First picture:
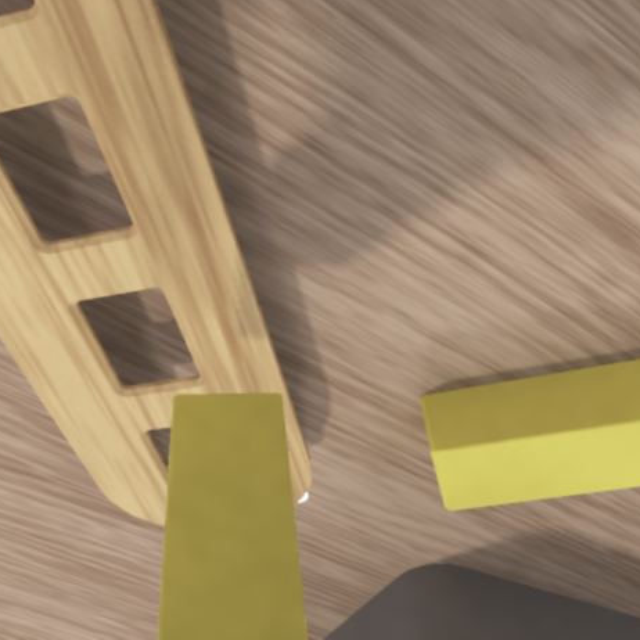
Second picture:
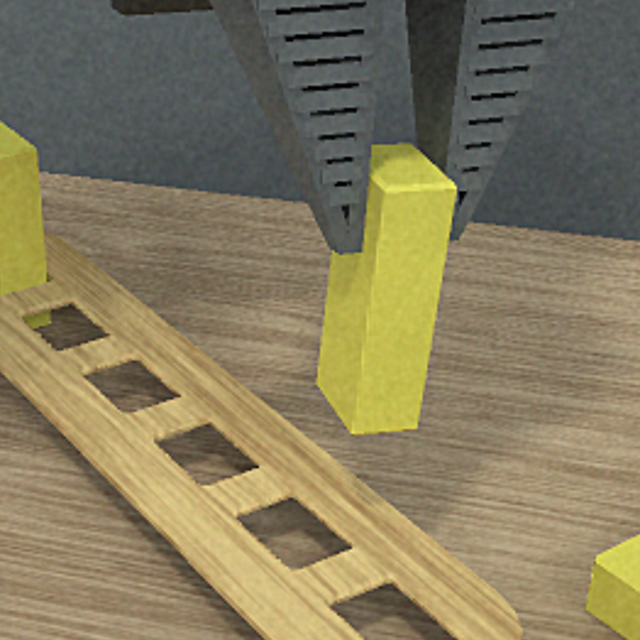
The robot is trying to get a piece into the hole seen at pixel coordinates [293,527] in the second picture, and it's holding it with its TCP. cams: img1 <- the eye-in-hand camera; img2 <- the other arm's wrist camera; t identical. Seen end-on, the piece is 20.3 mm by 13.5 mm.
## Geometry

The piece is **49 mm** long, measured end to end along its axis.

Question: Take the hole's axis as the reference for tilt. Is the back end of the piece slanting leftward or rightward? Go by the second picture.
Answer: It slants rightward.
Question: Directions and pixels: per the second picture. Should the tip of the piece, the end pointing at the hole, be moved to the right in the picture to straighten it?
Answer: Yes
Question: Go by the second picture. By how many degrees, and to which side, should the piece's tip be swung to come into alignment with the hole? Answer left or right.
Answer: 4 degrees, right
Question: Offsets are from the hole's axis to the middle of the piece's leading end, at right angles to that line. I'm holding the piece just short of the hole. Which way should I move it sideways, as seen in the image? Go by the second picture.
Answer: Left.
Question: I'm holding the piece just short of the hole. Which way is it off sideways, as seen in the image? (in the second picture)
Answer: Right.
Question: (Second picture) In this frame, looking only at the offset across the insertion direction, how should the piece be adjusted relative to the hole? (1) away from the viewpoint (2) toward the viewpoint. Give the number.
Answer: 2
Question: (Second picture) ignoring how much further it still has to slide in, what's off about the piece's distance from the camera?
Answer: it's too far
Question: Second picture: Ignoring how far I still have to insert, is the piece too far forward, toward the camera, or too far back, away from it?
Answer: It's too far back.
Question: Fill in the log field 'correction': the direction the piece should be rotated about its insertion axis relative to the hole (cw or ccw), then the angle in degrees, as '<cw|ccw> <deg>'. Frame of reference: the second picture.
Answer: ccw 16
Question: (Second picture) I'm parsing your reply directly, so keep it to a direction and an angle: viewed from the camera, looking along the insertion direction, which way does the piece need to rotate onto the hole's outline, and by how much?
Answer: counterclockwise 16°
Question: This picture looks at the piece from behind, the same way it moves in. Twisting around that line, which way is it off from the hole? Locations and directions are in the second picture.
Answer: Clockwise.
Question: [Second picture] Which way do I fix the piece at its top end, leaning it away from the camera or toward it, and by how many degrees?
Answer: Toward the camera, 3°
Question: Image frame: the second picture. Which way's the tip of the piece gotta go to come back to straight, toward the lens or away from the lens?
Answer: Away
